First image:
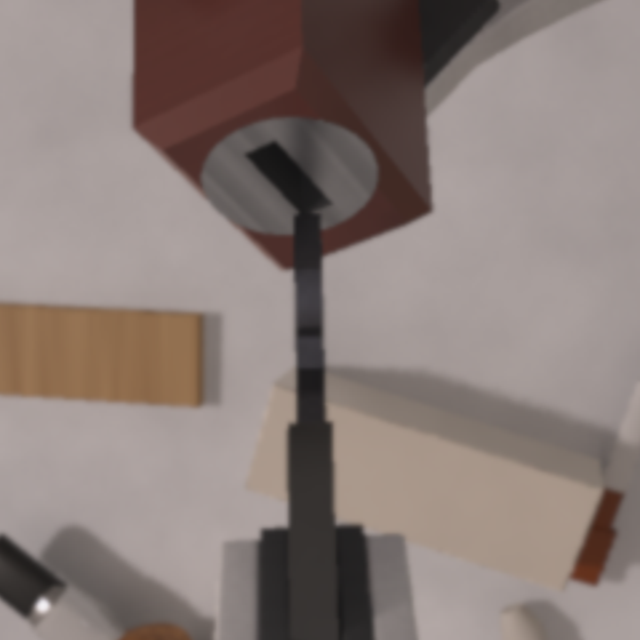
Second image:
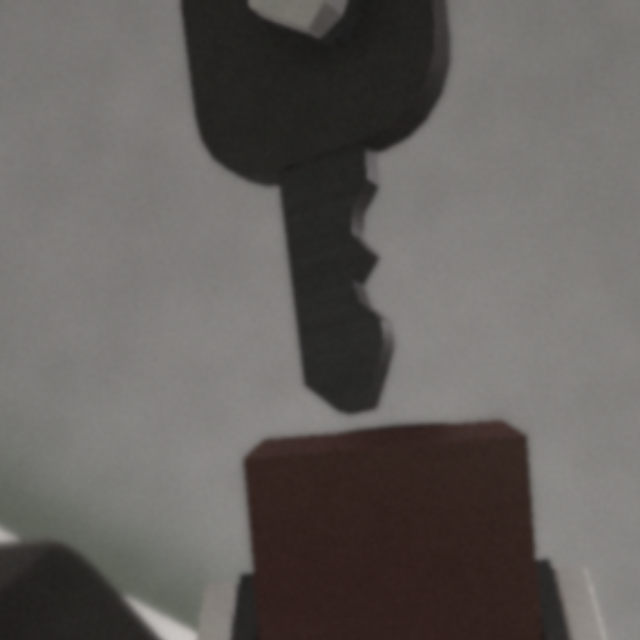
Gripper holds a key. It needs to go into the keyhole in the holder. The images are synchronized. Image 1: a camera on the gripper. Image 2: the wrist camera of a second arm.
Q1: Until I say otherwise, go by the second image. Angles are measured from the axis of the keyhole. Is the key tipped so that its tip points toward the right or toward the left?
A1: Its tip points toward the right.

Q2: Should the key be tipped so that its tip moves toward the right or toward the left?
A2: Its tip should move toward the left.

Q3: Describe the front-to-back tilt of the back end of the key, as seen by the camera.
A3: Leaning away from the camera

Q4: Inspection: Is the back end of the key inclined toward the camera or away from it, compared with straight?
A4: The back end is inclined 2° away from the camera.

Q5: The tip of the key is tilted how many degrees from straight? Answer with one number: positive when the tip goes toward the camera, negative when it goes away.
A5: +2°

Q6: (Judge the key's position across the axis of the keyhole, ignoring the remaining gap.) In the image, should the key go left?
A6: No
